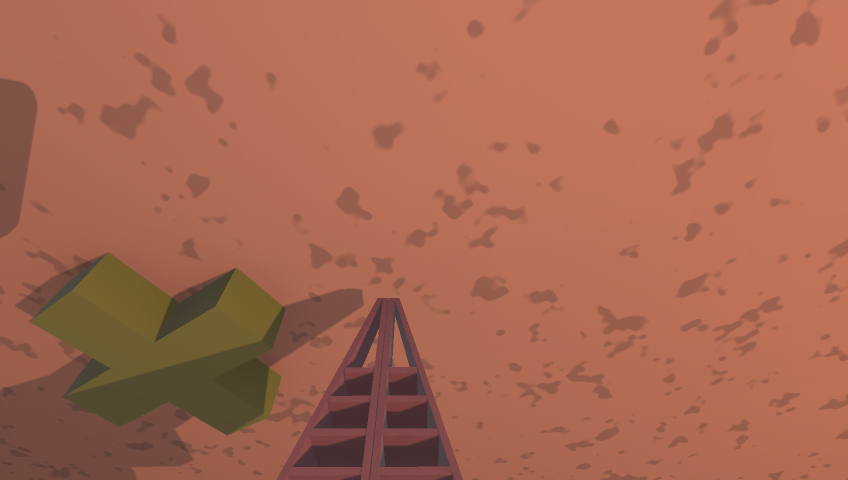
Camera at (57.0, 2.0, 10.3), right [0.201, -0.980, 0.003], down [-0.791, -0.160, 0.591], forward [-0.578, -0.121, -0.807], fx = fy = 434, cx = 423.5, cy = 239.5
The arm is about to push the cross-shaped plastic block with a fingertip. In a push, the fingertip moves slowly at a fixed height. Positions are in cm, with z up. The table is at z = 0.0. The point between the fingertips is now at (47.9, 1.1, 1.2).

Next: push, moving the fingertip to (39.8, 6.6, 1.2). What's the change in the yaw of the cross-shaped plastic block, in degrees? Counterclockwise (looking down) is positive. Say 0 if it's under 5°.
-40
